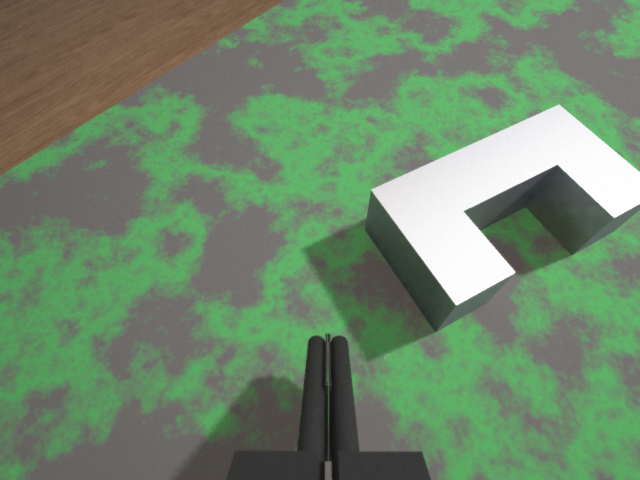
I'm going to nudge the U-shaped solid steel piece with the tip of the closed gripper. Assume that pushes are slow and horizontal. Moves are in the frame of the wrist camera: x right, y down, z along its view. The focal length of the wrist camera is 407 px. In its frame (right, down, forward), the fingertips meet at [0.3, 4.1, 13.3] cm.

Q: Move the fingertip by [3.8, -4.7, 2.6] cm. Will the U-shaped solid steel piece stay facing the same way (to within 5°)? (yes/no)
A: no

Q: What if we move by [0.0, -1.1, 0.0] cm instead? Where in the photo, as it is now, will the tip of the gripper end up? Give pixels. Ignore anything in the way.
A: [328, 333]

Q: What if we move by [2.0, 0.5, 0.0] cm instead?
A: [388, 381]

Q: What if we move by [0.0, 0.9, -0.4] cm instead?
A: [328, 398]
